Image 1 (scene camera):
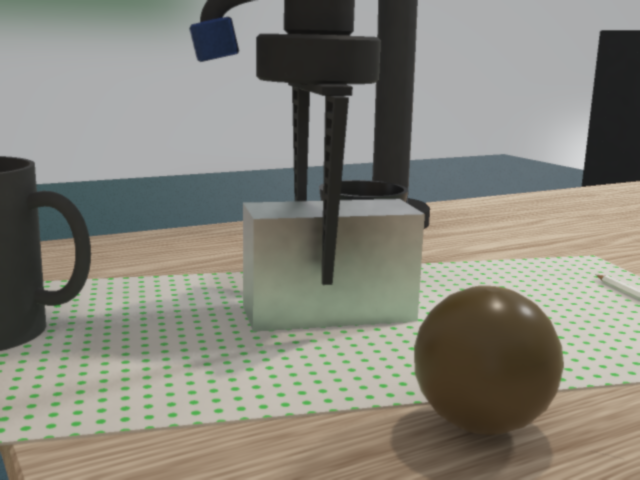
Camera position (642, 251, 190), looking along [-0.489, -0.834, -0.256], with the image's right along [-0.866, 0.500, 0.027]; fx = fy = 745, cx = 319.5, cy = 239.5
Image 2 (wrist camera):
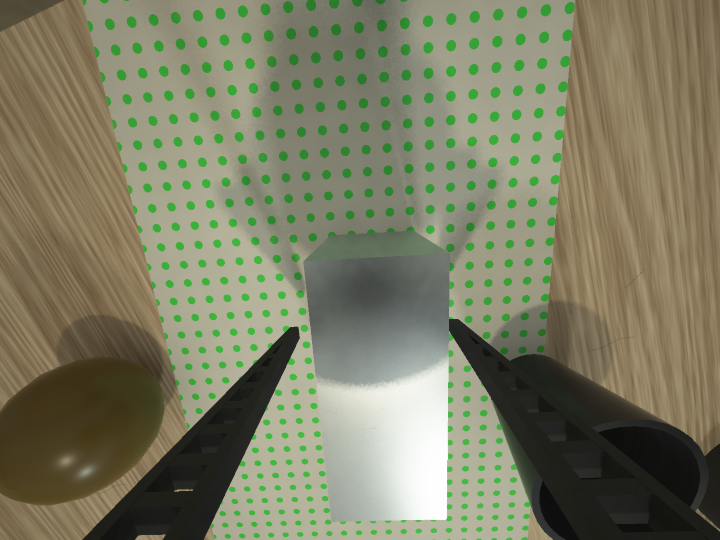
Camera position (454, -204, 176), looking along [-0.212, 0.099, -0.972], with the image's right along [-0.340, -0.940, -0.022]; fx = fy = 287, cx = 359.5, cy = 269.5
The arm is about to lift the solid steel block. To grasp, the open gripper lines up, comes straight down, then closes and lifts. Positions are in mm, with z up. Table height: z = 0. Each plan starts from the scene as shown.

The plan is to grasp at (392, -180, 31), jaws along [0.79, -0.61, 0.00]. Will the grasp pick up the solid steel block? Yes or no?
No

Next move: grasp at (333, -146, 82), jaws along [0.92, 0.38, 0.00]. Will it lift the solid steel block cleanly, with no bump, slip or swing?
No
